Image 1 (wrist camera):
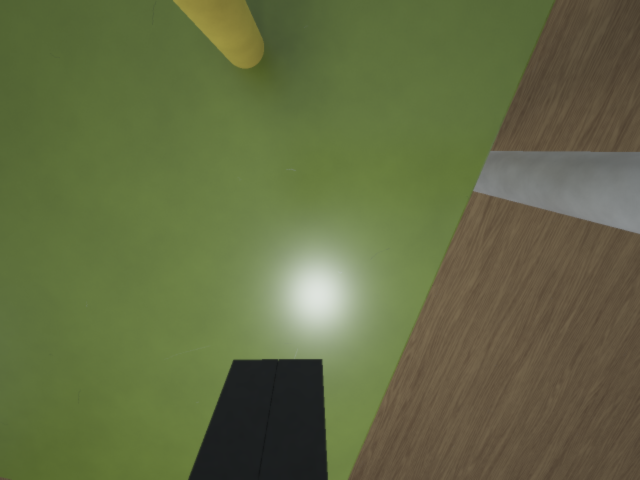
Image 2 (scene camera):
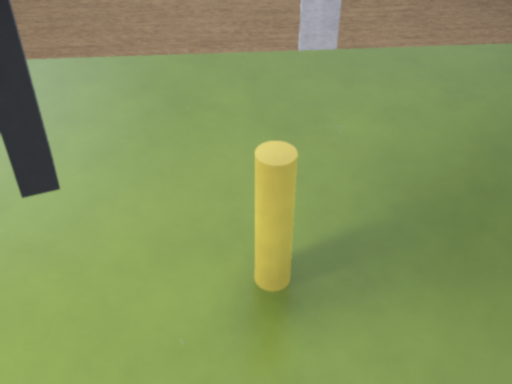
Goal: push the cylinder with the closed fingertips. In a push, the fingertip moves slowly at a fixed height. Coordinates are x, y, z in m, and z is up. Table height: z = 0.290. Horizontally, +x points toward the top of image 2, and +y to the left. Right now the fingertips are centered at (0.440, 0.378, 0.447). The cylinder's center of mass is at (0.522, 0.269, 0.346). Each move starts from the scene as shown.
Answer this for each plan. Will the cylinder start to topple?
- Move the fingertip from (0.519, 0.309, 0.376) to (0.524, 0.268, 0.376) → Yes
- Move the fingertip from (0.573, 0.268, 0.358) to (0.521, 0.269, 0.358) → Yes
